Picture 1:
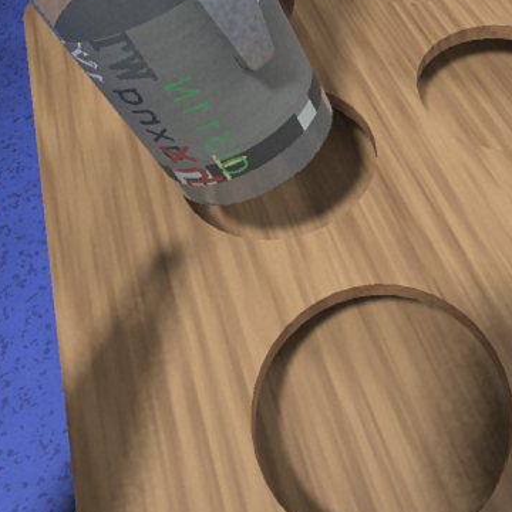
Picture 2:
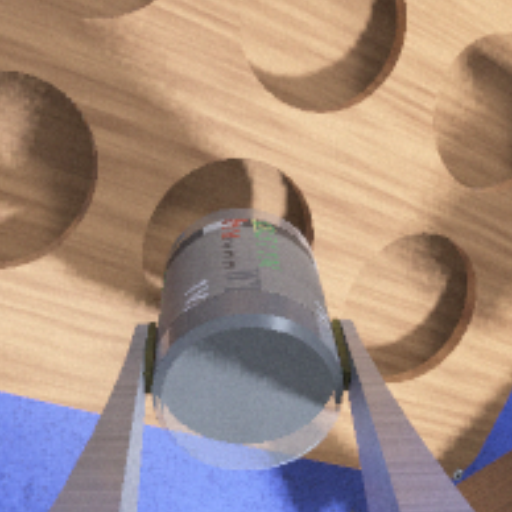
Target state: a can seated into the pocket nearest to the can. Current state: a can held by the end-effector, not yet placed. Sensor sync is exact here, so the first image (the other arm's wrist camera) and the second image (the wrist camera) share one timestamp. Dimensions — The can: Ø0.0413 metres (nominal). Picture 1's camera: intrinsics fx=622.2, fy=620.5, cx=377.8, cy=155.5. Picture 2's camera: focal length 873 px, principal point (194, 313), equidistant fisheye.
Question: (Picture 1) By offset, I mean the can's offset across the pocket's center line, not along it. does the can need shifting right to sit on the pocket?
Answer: yes
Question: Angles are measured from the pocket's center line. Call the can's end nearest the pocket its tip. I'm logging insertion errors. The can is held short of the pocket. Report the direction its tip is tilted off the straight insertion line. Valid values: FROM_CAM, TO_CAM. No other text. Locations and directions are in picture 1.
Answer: TO_CAM
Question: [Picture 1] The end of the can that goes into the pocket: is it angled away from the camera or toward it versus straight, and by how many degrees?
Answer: Toward the camera, 14°
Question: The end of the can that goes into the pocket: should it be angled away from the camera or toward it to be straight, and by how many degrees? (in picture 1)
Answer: Away from the camera, 14°
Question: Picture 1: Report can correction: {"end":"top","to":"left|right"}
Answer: {"end":"top","to":"right"}
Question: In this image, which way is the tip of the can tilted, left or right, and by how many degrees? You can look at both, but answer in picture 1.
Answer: Right, 16 degrees
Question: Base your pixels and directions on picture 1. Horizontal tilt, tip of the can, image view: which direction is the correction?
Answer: Left
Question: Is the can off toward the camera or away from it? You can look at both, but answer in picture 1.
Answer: toward
